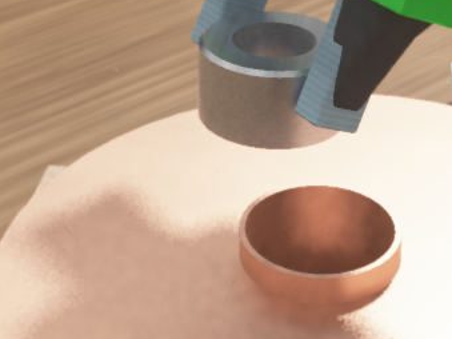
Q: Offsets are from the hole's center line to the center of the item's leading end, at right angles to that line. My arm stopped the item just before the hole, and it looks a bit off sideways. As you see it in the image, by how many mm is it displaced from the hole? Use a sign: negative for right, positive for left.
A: +10 mm
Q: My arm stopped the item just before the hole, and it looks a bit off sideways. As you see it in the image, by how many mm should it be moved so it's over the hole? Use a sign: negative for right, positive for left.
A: -10 mm
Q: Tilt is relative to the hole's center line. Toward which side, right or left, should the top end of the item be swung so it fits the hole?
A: left
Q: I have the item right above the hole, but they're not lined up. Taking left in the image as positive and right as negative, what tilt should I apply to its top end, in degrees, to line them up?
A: 2°
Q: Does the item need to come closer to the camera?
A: Yes.
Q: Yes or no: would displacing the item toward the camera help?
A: Yes
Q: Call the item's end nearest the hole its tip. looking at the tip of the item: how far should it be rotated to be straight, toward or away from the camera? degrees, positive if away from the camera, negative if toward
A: +2°
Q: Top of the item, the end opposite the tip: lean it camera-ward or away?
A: Camera-ward
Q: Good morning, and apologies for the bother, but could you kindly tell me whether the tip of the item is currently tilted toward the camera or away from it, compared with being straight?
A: Toward
